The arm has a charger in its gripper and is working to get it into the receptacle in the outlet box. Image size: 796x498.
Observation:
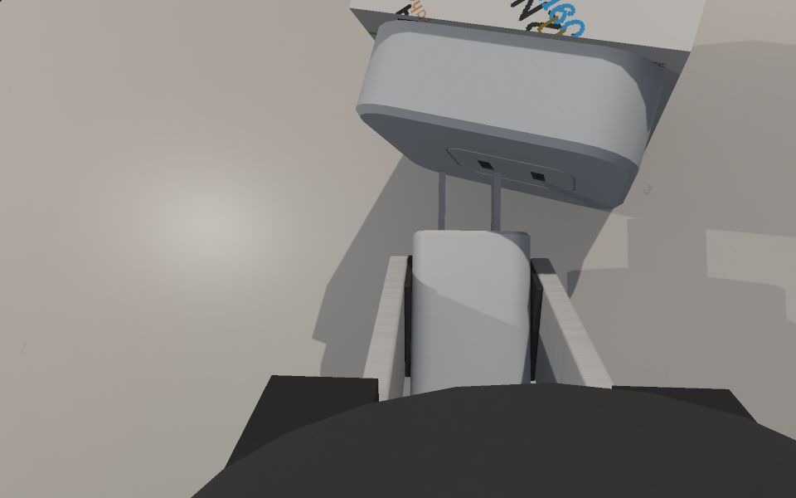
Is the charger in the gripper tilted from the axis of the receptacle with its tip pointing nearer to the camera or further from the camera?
Further
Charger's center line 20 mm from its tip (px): (468, 257)

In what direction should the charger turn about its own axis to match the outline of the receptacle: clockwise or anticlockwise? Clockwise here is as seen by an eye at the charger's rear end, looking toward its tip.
Anticlockwise
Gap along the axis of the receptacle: 3 mm

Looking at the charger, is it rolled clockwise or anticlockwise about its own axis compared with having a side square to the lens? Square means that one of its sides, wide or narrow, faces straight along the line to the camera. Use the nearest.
Clockwise
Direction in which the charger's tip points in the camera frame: [0.02, -1.00, 0.08]
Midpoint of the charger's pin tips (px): (468, 173)
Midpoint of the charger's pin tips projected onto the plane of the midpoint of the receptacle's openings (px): (472, 160)

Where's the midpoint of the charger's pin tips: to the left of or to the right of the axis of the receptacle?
Left

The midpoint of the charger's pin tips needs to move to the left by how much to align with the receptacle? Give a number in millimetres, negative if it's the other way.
-9

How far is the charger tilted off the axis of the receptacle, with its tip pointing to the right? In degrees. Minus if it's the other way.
-15

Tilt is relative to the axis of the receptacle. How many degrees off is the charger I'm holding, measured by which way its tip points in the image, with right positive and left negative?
-15°
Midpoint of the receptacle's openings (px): (511, 170)
